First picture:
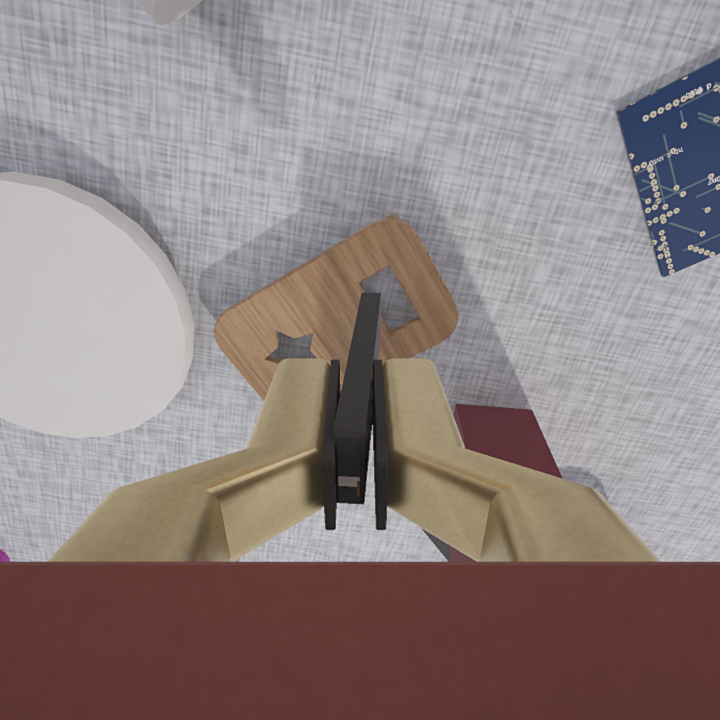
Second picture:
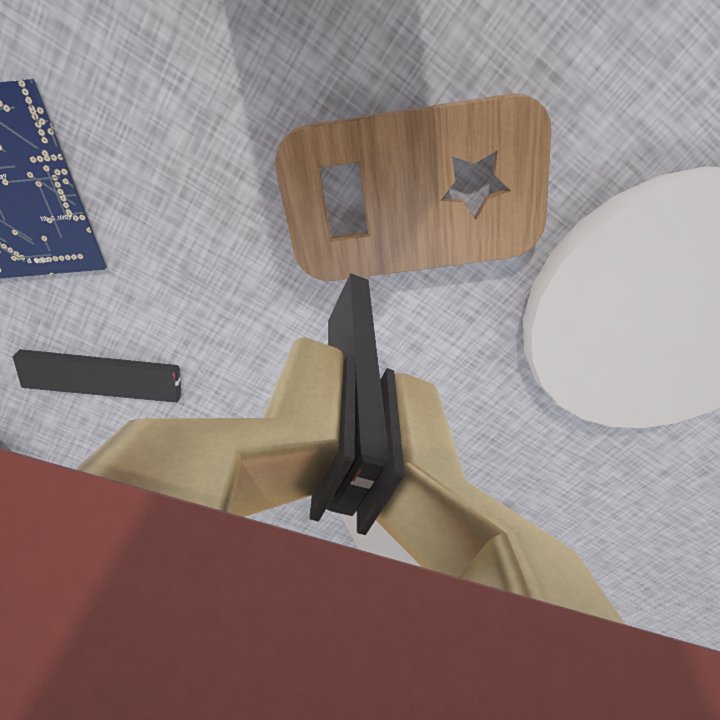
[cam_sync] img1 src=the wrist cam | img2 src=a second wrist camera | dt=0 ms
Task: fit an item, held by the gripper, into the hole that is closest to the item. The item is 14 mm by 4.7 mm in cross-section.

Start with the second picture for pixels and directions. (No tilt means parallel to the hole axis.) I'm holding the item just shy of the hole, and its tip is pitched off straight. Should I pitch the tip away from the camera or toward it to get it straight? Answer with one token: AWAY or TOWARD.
AWAY

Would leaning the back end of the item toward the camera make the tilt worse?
No

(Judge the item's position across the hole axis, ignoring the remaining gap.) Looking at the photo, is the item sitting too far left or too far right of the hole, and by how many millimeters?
Too far right, 1.8 mm

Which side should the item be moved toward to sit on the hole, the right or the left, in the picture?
left

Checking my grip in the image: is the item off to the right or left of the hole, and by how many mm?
Right, 1.8 mm

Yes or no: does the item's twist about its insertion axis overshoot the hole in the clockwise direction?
Yes

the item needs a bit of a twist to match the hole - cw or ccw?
ccw

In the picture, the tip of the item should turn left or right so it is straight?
right

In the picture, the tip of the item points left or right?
left

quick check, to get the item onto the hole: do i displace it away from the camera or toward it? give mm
toward the camera, 12.0 mm
